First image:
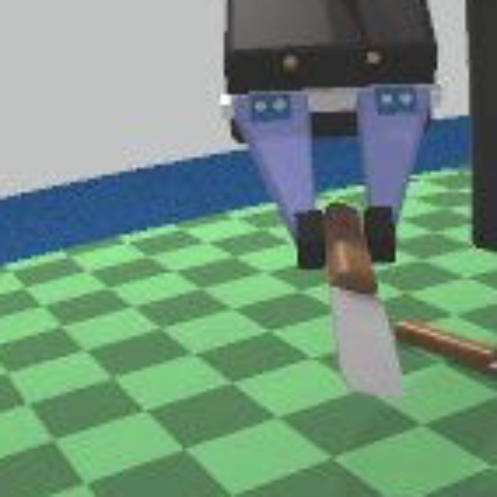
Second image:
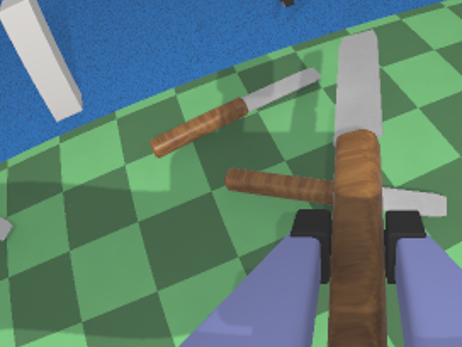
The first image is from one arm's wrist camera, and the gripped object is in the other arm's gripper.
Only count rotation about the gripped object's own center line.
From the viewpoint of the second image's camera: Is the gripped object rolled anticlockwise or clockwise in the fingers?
Anticlockwise
